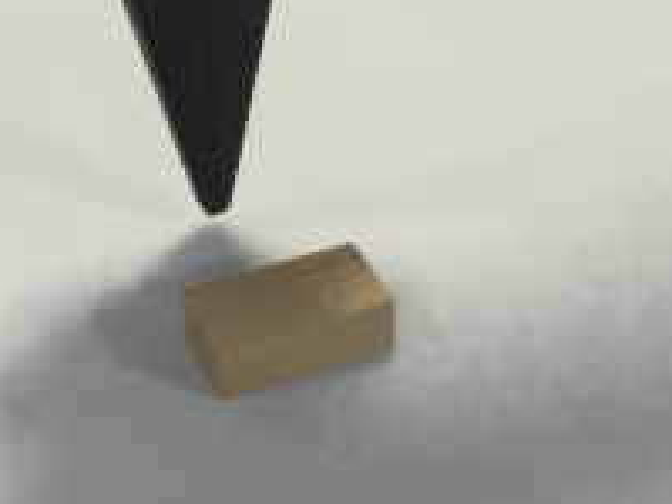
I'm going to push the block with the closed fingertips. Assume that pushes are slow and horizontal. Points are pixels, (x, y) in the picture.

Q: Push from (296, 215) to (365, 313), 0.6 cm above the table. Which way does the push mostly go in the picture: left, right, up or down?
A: down

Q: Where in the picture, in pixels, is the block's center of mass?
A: (288, 319)

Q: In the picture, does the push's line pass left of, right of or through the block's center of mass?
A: Right of it

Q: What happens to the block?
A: It slides, and turns clockwise by about 40° (seen from above).
